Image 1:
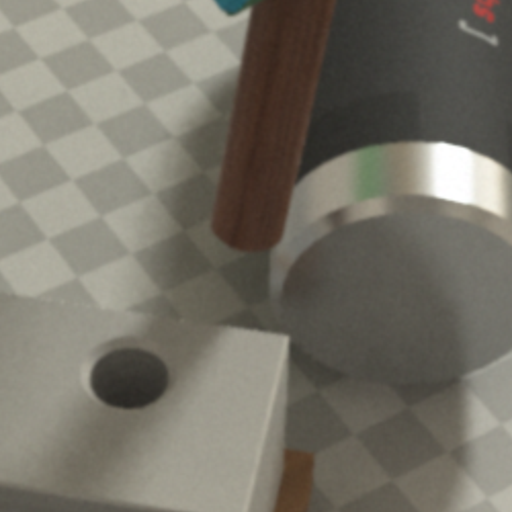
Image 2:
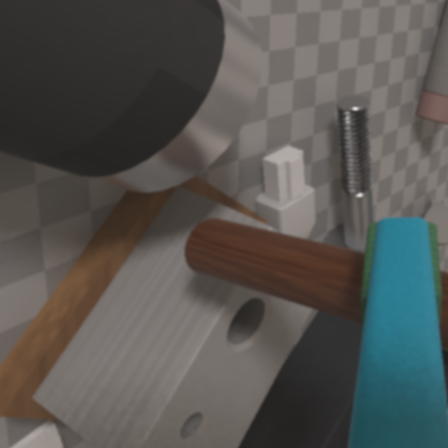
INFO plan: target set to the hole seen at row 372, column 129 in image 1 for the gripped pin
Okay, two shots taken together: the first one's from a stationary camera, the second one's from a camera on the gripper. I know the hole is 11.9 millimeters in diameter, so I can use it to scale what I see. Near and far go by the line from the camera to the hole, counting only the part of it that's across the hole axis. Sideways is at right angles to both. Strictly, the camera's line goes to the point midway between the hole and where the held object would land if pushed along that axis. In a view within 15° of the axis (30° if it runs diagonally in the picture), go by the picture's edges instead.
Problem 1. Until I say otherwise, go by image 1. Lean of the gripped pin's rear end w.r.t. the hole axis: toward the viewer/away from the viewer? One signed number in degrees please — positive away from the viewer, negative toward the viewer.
8
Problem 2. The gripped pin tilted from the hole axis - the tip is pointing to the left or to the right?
Left
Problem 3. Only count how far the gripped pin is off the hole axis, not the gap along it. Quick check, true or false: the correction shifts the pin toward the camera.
True
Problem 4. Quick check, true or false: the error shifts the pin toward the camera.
False
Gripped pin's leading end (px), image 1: (245, 235)
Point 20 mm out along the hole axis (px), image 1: (124, 281)
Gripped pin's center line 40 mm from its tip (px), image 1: (290, 16)
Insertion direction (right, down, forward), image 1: [0.01, 0.63, 0.78]
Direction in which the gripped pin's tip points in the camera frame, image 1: [-0.14, 0.72, 0.68]
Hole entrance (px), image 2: (250, 322)
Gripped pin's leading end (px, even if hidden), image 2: (204, 244)
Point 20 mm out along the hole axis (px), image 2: (312, 356)
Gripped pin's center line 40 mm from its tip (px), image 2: (349, 283)
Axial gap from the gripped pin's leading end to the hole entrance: 1.0 mm
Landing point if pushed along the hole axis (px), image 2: (201, 242)
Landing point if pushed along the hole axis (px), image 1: (245, 240)
